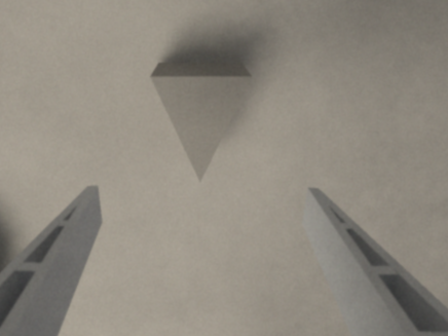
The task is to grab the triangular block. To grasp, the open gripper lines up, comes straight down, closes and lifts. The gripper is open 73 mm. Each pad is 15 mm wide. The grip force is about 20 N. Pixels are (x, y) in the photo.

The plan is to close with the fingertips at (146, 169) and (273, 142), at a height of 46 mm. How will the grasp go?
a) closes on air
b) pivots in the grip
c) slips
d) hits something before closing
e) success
a
